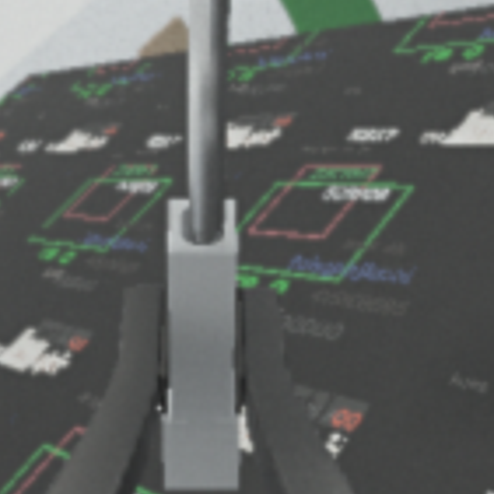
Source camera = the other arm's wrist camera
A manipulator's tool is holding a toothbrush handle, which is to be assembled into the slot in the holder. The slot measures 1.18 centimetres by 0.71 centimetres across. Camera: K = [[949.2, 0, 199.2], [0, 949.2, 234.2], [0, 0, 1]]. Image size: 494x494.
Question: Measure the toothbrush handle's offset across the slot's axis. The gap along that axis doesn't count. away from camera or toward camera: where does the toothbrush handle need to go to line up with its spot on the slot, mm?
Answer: away from camera, 6.3 mm
